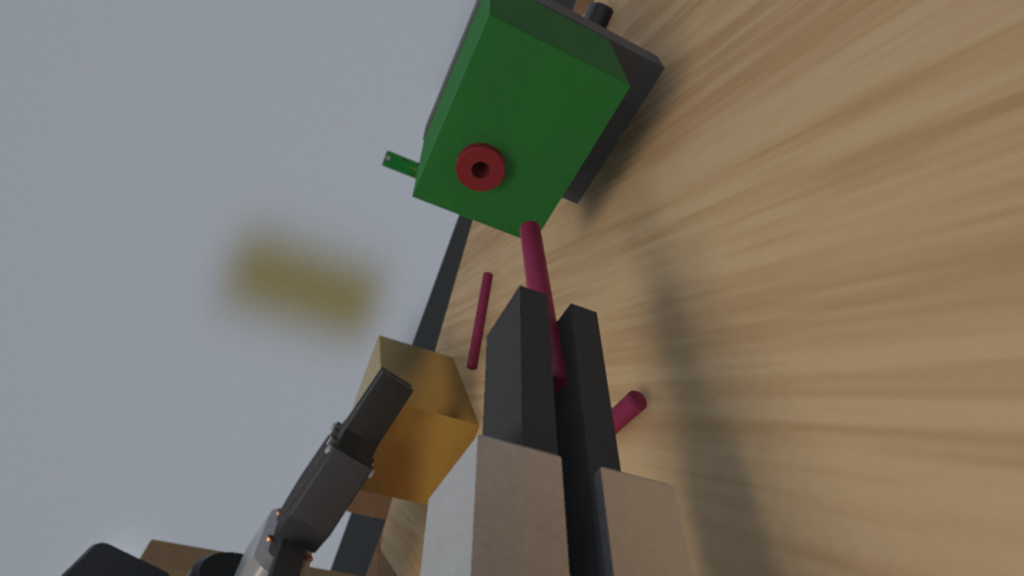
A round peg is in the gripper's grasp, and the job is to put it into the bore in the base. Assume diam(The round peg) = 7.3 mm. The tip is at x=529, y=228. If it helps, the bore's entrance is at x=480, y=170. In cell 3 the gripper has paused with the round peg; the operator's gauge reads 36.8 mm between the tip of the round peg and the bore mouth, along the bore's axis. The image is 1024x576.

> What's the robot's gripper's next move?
Swing the round peg's rear end 3° away from the camera, pivoting on its tip. Move the round peg 18 mm left and 3 mm toward the camera. Then slide it straight in.
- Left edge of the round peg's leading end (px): x=521, y=228
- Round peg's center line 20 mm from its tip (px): x=534, y=260
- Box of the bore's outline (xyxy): [471, 161, 490, 178]
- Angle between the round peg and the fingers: 6°
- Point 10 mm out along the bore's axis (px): x=480, y=183
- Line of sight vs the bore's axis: 29°
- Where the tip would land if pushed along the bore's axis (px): x=525, y=176
